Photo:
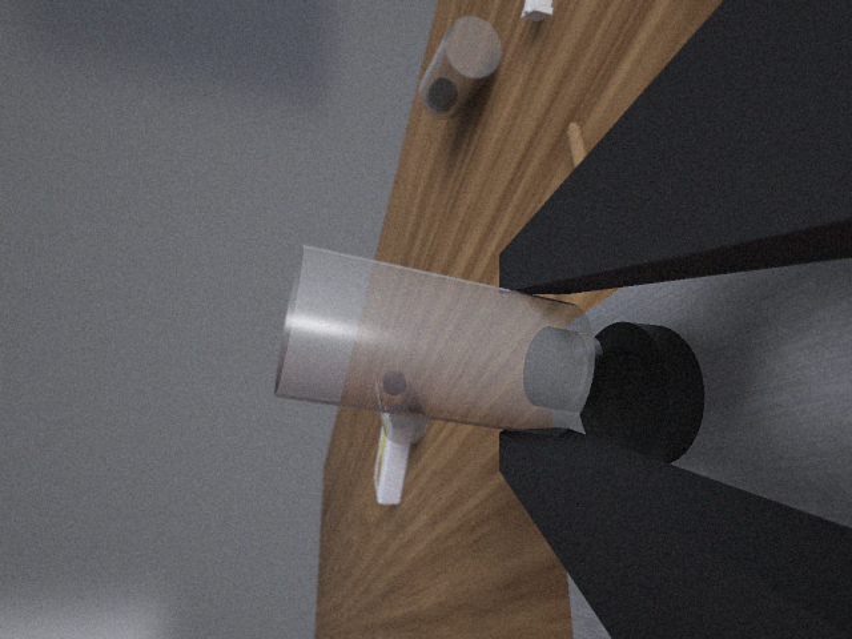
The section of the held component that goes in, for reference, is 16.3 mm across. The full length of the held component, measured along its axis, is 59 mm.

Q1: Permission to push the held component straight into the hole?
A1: Not yet. Tilt the held component's rear end 5° down in the image, pivoting on its tip. Move the held component 3.3 mm down in the image and 3.3 mm towards the camera. Then guide it straight in.
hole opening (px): (616, 392)
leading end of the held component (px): (583, 373)
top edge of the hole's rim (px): (618, 346)
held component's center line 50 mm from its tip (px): (341, 329)
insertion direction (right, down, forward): [0.97, 0.09, 0.24]
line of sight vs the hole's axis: 54°
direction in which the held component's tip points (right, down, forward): [0.96, 0.18, 0.23]
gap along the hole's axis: 5.7 mm
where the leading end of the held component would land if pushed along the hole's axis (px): (607, 375)
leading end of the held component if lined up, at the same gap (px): (591, 390)
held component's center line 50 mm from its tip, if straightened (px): (338, 355)
